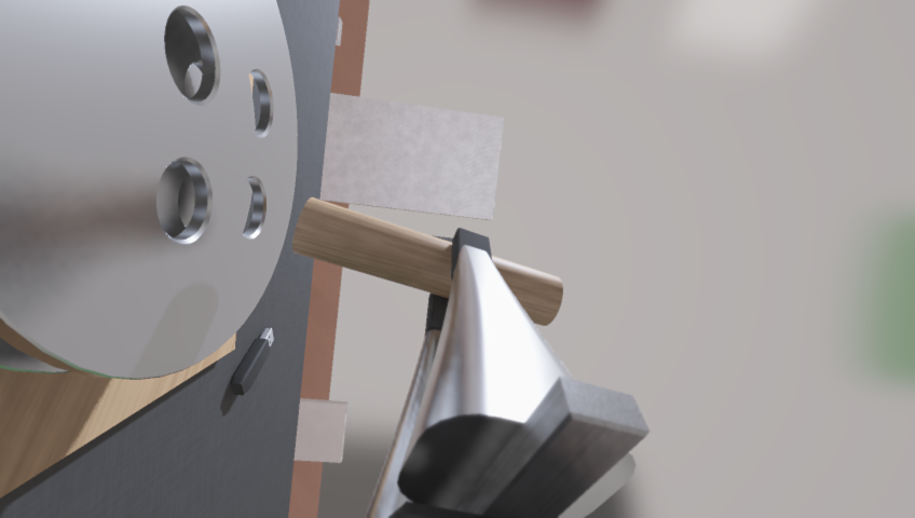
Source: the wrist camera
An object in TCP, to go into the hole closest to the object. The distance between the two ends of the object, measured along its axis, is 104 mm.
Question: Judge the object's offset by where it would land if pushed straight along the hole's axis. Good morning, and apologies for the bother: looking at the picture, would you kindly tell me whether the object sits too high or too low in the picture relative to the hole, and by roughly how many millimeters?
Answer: Too low, by 4.5 mm
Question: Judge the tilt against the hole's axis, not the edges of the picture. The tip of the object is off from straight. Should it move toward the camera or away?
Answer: away
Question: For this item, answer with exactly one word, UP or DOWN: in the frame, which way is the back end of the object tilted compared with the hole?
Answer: DOWN
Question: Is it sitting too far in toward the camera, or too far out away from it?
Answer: Too far in toward the camera
